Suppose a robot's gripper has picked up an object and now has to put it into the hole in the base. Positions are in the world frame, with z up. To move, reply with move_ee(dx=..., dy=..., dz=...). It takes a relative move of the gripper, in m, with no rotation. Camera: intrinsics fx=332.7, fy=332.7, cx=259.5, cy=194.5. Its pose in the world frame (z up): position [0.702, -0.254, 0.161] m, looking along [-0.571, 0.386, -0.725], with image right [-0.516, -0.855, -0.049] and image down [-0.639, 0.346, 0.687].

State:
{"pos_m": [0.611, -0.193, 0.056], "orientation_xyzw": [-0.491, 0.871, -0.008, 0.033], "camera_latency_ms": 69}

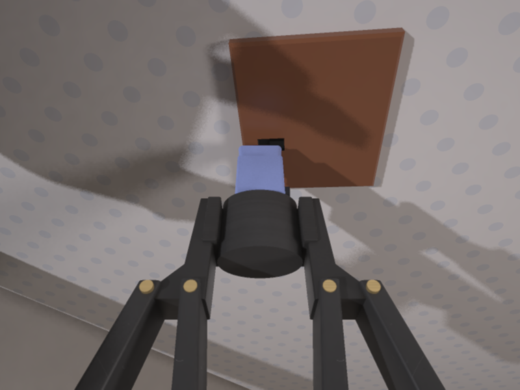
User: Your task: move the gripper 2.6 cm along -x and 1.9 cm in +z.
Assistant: move_ee(dx=-0.026, dy=0.000, dz=0.019)
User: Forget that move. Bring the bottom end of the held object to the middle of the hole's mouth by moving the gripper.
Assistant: move_ee(dx=-0.003, dy=-0.005, dz=-0.003)
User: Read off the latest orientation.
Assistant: [-0.491, 0.871, -0.008, 0.033]
